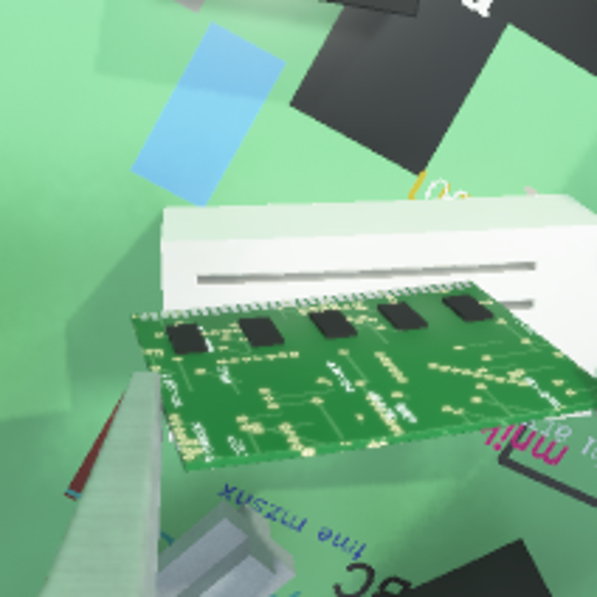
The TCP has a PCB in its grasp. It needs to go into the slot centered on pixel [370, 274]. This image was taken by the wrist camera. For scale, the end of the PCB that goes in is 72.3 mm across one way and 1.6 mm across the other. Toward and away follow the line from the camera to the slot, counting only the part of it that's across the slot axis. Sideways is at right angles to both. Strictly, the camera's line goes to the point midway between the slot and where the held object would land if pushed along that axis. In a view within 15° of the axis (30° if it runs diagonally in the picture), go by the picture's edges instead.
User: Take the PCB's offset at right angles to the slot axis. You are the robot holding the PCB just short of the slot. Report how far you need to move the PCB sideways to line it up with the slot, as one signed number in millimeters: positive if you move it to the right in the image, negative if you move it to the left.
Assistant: +14.0 mm

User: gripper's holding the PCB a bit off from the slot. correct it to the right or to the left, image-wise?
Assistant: to the right

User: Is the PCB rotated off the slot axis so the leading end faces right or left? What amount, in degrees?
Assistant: left, 9.1°

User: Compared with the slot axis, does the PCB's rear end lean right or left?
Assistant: right

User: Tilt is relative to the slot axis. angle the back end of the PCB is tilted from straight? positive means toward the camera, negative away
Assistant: -5.1°

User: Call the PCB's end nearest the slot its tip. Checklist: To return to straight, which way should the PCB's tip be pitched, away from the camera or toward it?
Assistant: The tip should be pitched 5.1° away from the camera.

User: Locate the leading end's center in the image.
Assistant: (308, 301)

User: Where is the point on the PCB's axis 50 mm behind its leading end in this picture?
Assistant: (395, 408)

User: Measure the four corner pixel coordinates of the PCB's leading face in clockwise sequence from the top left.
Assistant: (138, 313), (464, 280), (463, 287), (138, 320)

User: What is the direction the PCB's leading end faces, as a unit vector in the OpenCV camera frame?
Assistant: [-0.20, -0.19, 0.96]

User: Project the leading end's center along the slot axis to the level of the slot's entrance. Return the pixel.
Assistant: (304, 290)

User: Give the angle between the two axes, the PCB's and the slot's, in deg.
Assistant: 10.5°
